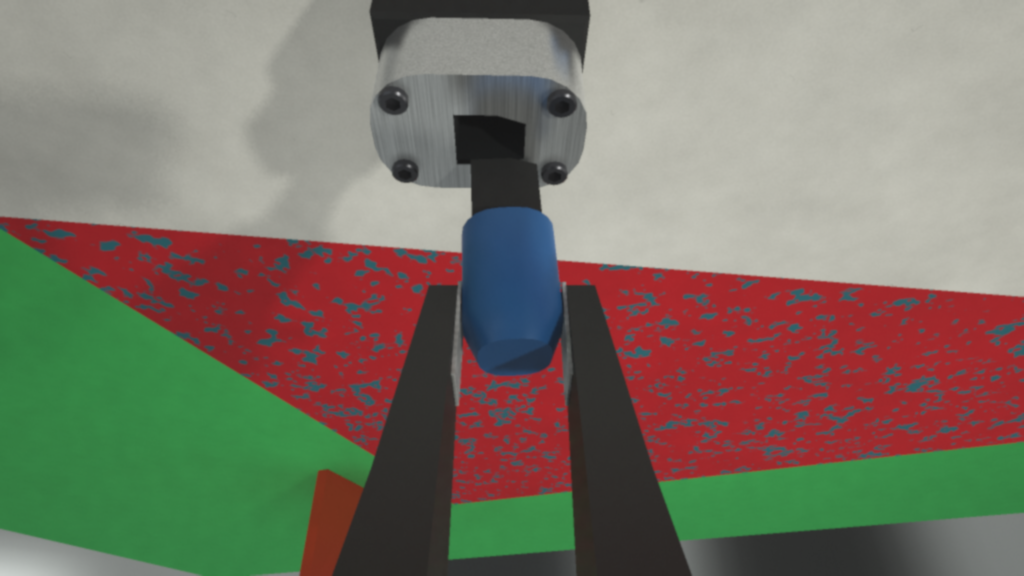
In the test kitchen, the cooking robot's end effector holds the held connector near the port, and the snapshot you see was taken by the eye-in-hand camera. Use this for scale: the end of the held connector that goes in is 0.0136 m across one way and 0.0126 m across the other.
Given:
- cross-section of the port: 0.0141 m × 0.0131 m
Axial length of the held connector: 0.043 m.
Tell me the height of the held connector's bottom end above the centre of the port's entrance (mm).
1.6 mm

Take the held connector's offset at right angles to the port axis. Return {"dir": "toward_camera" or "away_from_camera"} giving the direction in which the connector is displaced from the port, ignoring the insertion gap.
{"dir": "away_from_camera"}

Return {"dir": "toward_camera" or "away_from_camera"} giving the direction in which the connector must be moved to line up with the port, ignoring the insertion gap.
{"dir": "toward_camera"}

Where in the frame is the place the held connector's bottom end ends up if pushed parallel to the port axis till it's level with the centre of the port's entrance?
(504, 173)

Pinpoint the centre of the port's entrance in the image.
(489, 141)

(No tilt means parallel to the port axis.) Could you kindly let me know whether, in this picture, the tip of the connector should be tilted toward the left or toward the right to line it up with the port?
The tip should be tilted toward the right.

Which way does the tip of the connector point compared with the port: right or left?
Left

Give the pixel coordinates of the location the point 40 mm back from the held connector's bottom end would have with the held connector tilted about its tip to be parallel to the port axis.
(502, 344)

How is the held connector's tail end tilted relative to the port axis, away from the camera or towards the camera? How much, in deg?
0°

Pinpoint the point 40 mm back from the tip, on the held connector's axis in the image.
(514, 344)

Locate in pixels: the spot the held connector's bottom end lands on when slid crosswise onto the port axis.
(489, 146)

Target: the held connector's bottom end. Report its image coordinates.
(504, 179)

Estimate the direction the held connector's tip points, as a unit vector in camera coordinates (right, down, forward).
[-0.05, -0.83, 0.56]

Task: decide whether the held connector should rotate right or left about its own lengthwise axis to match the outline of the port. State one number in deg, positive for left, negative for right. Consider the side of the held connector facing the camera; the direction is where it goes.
-1

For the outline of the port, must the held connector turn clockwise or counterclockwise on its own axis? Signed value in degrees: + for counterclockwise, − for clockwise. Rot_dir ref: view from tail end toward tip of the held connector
-1
